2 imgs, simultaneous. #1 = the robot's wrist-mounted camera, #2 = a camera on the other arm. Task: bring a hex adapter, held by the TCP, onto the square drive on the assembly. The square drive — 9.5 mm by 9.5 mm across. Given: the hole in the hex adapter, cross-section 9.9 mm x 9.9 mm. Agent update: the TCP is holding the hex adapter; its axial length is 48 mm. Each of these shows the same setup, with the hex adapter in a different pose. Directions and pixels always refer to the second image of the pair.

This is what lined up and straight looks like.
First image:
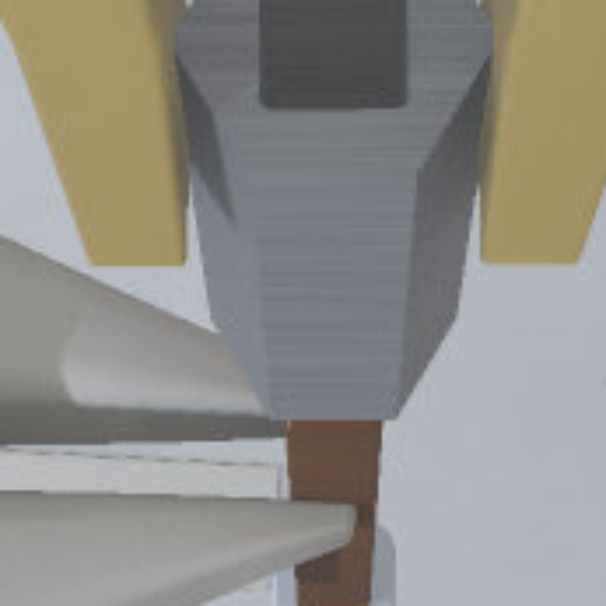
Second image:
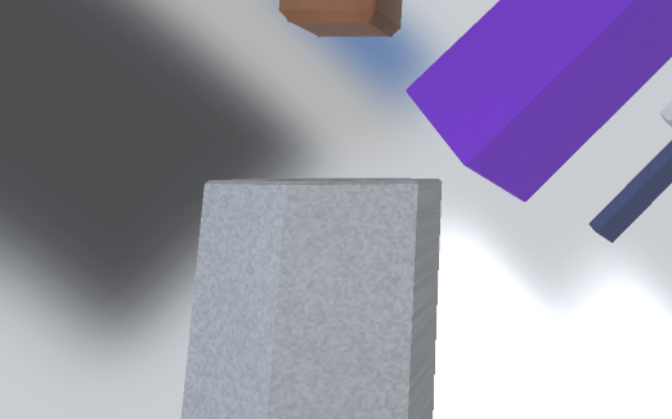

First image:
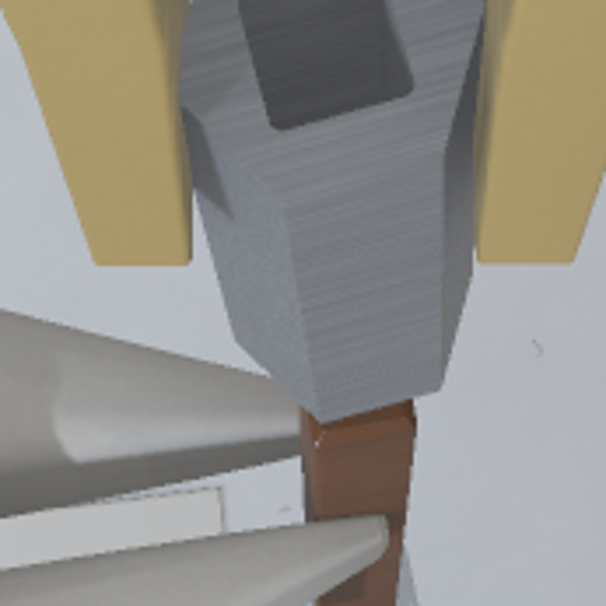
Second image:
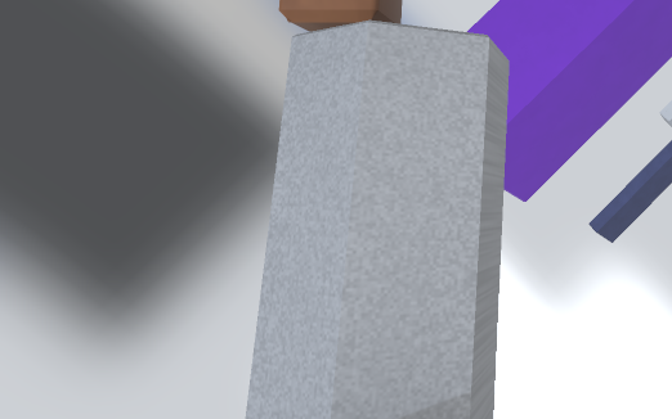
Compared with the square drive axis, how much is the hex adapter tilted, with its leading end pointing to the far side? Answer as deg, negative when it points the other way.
3
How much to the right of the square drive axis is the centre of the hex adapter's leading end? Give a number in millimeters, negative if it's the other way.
6.4
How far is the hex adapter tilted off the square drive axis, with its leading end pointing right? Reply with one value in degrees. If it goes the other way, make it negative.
2
